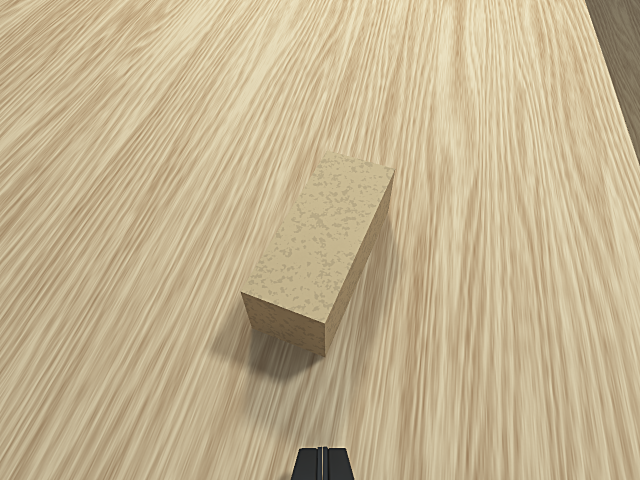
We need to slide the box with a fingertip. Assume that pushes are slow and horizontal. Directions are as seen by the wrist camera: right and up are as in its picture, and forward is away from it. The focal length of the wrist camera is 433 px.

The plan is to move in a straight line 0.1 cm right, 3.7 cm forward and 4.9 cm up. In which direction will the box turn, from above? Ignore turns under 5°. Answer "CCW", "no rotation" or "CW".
no rotation

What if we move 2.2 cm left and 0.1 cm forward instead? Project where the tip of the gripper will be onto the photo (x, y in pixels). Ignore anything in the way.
(258, 457)
